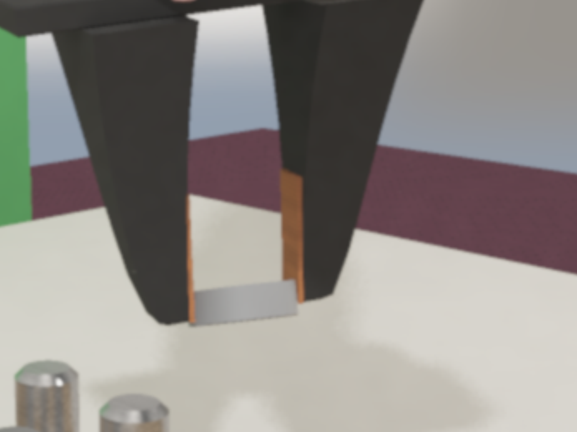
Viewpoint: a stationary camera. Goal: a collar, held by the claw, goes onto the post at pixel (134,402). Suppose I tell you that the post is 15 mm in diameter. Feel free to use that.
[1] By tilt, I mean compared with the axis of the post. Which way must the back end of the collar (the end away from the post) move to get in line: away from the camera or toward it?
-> Toward it

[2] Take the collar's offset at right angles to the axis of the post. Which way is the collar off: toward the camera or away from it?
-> Away from the camera, 27.1 mm.

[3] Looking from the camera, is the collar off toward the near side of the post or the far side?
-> Far side

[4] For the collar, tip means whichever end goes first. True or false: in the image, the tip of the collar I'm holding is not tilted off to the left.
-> True

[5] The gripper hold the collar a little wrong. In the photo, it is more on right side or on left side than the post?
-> Right side
